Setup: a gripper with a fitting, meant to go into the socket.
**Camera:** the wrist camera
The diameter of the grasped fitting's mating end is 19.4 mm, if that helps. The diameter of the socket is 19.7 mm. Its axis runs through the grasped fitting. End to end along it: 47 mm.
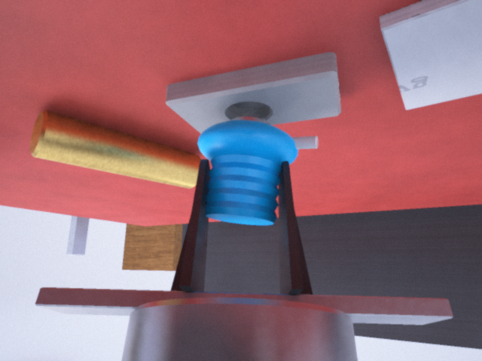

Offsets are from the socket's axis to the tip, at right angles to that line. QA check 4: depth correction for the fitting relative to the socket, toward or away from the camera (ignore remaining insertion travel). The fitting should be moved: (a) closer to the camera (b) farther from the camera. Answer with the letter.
a
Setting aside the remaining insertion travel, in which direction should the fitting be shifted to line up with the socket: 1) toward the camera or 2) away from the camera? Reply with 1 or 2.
1
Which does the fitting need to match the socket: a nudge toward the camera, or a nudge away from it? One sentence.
It needs a nudge toward the camera.
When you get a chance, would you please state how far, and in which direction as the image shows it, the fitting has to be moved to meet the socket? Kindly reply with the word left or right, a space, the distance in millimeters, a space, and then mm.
left 1.1 mm
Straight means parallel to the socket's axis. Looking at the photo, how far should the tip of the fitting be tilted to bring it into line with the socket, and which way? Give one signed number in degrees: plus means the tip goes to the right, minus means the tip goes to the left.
-6°
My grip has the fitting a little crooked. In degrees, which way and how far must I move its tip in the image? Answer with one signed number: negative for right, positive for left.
6°
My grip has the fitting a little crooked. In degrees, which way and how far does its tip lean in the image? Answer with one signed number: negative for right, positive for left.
-6°
